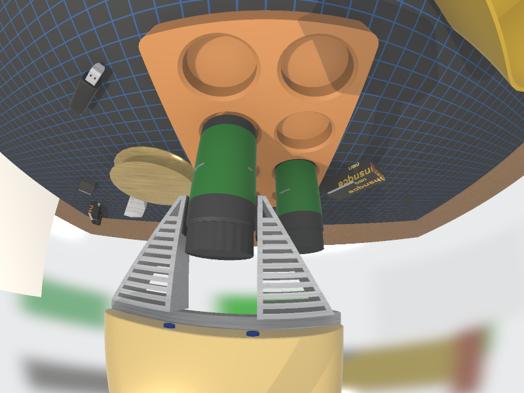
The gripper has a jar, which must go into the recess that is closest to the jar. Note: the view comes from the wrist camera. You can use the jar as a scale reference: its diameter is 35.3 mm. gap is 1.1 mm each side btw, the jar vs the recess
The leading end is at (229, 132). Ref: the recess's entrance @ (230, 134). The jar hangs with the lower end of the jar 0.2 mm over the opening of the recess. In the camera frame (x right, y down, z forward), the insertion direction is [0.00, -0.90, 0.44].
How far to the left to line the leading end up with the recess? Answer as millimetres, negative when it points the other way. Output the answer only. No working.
-0.6

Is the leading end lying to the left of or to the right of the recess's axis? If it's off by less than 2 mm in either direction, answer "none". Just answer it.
none

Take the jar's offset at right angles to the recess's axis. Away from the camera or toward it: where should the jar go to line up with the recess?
Away from it

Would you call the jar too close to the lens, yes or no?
Yes

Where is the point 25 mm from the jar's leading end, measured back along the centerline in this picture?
(225, 164)

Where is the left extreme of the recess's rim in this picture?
(201, 132)

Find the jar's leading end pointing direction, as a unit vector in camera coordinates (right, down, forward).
[0.00, -0.90, 0.44]

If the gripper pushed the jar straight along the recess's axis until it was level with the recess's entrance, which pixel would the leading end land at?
(229, 131)

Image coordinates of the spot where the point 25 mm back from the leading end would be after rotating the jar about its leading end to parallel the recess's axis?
(225, 164)

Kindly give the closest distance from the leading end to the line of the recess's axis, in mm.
2.7

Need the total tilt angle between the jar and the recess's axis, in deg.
0
